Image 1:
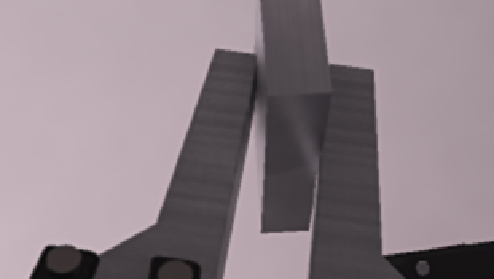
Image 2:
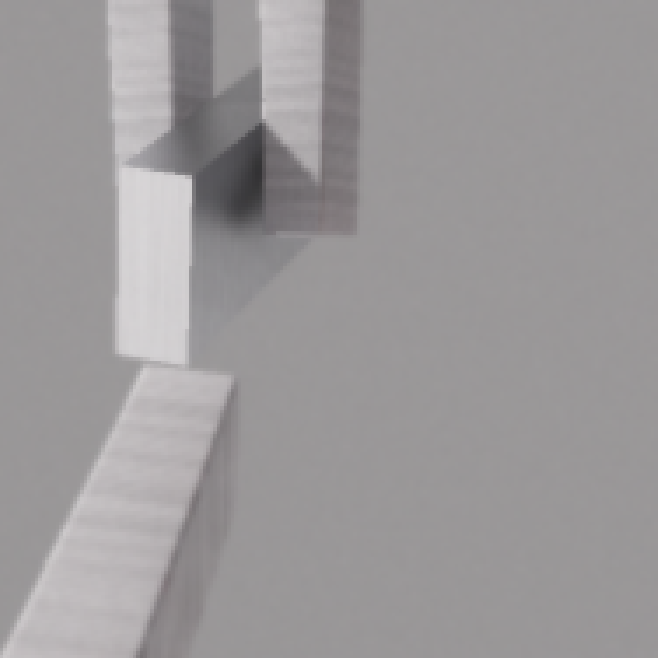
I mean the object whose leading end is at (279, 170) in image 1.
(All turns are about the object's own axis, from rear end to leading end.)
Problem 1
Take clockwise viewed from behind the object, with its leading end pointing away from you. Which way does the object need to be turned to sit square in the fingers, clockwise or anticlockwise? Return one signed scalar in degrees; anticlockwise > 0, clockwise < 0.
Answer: -12
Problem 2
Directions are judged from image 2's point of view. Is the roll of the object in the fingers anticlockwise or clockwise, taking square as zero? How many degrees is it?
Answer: clockwise, 12°
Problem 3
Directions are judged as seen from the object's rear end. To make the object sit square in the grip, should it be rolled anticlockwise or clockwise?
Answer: clockwise
